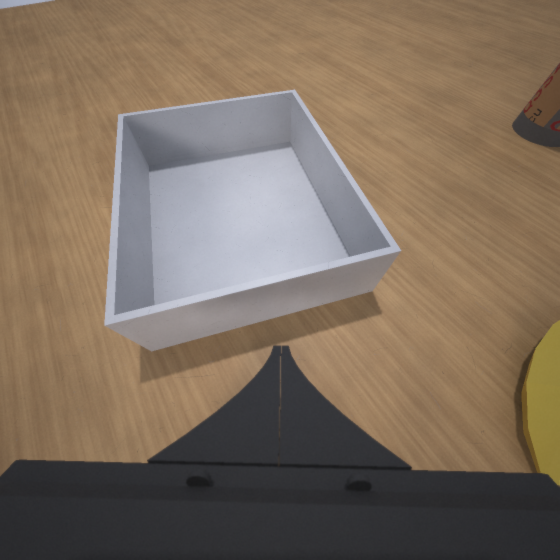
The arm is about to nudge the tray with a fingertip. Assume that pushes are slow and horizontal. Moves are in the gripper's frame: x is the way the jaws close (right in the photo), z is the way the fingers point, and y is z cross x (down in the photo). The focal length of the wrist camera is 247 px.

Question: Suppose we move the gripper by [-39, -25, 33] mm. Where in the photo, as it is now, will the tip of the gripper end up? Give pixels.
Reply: [209, 268]

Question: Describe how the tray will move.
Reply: It slides, and turns clockwise by about 5° (seen from above).

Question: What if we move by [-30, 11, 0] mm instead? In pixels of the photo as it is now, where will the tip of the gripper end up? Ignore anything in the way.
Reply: [216, 367]

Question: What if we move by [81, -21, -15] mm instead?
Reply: [510, 333]

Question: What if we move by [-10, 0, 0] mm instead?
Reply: [257, 349]

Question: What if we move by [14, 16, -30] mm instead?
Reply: [318, 440]
